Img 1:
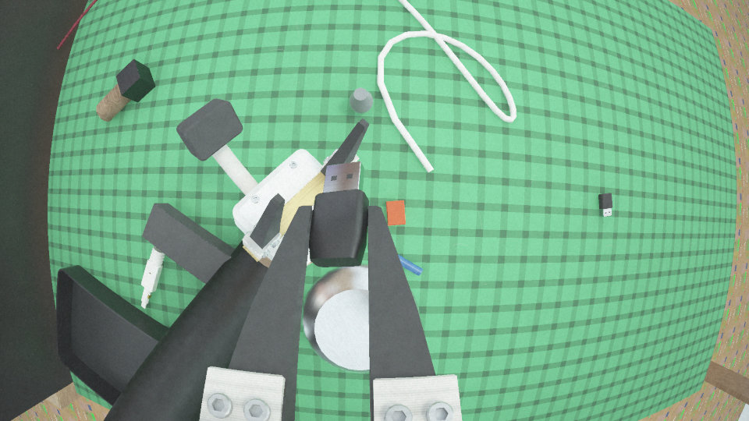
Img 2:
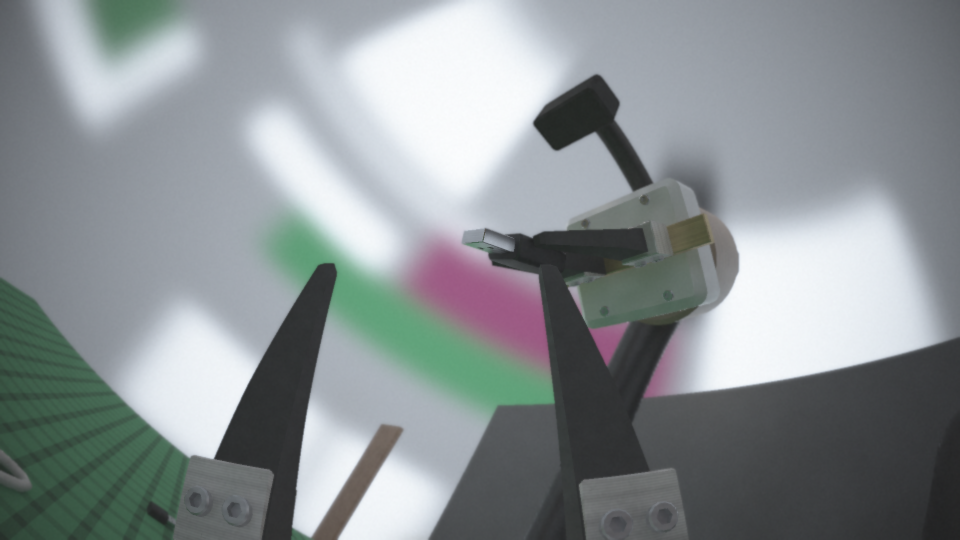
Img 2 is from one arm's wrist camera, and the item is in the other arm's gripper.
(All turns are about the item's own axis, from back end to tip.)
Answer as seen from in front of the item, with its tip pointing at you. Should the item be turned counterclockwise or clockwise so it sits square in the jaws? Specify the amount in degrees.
counterclockwise, 17°
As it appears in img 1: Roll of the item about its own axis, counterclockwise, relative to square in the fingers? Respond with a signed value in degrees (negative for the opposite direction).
17
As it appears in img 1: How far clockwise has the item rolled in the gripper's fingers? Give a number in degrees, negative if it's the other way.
-17
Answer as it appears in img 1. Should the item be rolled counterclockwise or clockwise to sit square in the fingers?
clockwise
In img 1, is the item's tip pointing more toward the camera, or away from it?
away
